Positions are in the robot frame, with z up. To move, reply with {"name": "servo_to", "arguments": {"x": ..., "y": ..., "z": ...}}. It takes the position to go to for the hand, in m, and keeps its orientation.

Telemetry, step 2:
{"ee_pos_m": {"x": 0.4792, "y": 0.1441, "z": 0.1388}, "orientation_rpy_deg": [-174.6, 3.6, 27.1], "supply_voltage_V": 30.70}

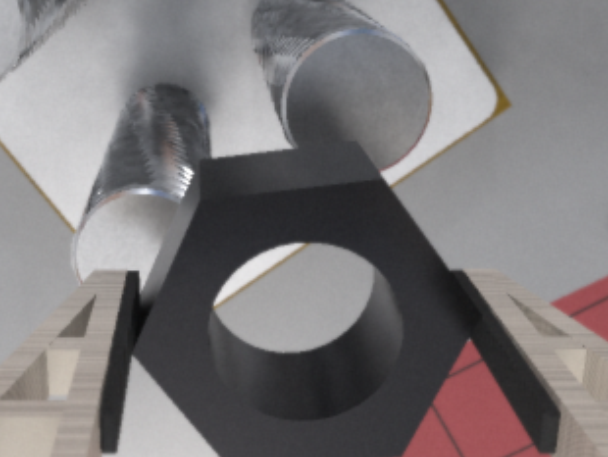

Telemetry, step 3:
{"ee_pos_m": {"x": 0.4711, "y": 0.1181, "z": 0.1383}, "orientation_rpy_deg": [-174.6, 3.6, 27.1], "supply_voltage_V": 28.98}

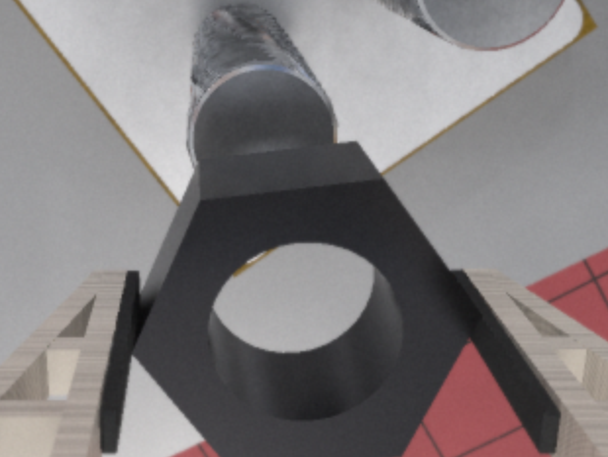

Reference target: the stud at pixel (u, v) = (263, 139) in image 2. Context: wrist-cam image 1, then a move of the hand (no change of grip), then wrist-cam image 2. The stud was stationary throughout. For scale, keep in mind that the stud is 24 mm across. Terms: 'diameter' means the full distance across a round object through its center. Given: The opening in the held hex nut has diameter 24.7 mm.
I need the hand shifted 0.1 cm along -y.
{"name": "servo_to", "arguments": {"x": 0.4711, "y": 0.1171, "z": 0.1383}}
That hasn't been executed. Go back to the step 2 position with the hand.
{"name": "servo_to", "arguments": {"x": 0.4792, "y": 0.1441, "z": 0.1388}}
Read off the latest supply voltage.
28.98 V
